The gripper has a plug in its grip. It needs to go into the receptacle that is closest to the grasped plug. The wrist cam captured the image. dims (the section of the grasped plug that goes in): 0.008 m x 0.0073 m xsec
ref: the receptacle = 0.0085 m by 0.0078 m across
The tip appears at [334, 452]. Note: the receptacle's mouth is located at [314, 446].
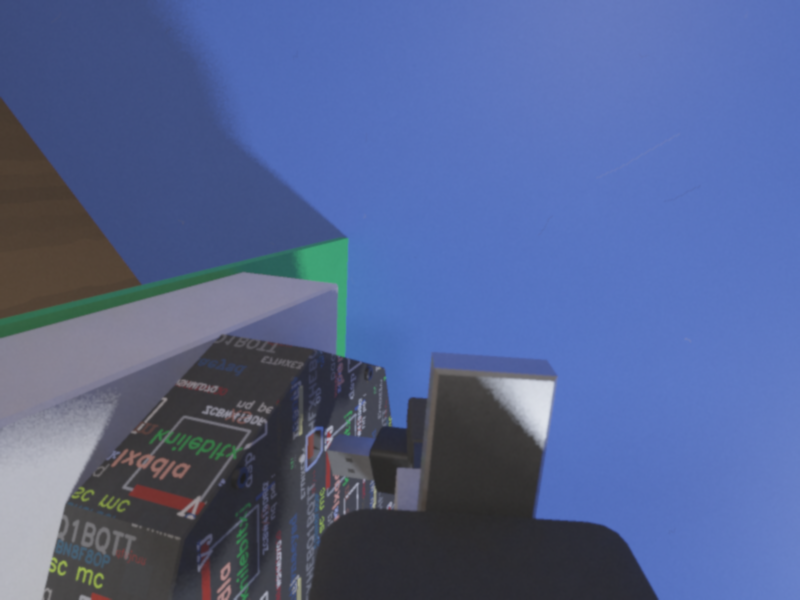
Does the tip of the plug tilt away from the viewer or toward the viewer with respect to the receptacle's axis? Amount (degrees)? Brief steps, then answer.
If it were straight, the plug would be seen about 68° from end-on
It's seen about 66° from end-on
Its tail end leans 68 - 66 = 2° toward the viewer, so its tip points away from the viewer
Answer: 2° away
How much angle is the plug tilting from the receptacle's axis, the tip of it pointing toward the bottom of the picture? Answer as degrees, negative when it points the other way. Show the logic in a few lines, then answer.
Tip at [334, 452]
10 mm back along its center line: [371, 457]
If it were straight, that would be at [371, 460]
The difference has a component of 3.0 px toward the top of the picture
At about 4.21 px/mm, that's 3.0 / 4.21 = 0.7 mm
Its tail end leans asin(0.7 / 10) = 4° that way, so its tip points toward the bottom of the picture
Answer: 4
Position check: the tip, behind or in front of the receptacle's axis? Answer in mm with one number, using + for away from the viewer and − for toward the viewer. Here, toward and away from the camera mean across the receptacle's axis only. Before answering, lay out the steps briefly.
Tip at [334, 452], receptacle at [314, 446]
Gap along the axis ≈ 6.0 mm
Pushed straight in, it lands at [313, 447]
Its miss has a component of 0.5 px toward the viewer
Scale that way ≈ 1.6 px/mm
Offset = 0.5 / 1.6 = 0.3 mm
Answer: -0.3
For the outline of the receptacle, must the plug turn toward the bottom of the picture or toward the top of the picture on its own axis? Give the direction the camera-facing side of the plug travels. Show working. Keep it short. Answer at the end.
Across its tip, its midline runs from [329, 462] to [340, 442]
Matched to the receptacle, that would run from [328, 458] to [340, 446]
So it's rolled about 18° toward the bottom of the picture
Answer: up
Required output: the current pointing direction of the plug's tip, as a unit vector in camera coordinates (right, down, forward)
[-0.94, -0.04, 0.33]
